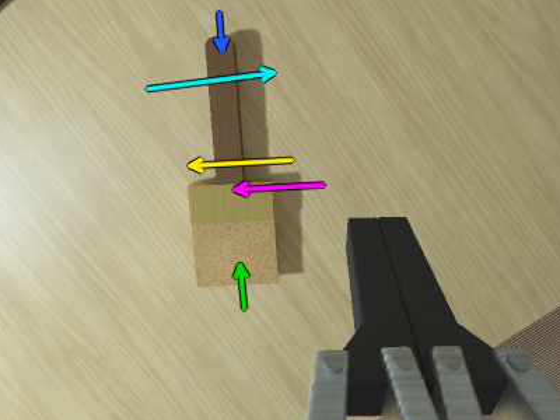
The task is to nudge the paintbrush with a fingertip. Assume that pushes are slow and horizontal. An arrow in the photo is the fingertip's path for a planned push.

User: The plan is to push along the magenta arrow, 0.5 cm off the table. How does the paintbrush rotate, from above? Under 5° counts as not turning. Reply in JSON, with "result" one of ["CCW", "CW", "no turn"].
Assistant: {"result": "no turn"}
